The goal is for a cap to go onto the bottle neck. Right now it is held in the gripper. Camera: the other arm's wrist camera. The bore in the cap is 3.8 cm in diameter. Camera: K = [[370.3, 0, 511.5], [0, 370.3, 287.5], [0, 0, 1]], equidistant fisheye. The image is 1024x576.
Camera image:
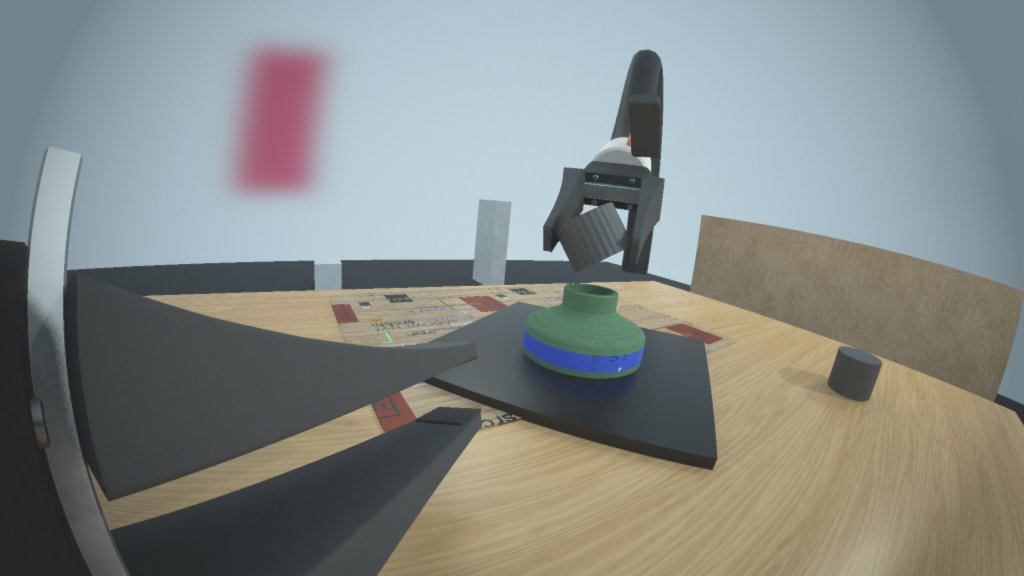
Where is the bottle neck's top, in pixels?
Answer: (591, 289)
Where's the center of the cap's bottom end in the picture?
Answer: (603, 258)
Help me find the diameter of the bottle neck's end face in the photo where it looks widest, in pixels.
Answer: 53 px
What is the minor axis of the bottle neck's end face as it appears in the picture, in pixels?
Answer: 11 px
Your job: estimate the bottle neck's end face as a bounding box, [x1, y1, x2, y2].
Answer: [565, 283, 617, 296]
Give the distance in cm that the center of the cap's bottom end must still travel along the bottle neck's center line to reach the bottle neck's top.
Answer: 2.14 cm
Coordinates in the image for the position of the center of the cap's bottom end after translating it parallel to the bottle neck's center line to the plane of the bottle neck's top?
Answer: (599, 289)
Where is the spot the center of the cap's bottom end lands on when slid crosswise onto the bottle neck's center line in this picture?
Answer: (595, 258)
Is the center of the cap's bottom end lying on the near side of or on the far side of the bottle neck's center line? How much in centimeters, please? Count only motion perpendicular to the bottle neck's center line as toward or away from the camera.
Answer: Hard to tell from this view: somewhere between 0.90 cm to the near side and 0.50 cm to the far side. A closer look or another angle would help.
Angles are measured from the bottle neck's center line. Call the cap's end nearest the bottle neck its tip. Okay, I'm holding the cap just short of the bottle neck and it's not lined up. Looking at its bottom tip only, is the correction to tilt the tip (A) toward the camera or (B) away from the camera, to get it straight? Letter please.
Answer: B
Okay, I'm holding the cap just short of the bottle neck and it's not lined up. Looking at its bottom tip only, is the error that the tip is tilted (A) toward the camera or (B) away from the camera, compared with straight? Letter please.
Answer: A
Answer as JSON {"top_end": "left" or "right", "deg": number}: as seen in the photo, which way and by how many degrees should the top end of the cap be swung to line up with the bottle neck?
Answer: {"top_end": "right", "deg": 33.1}
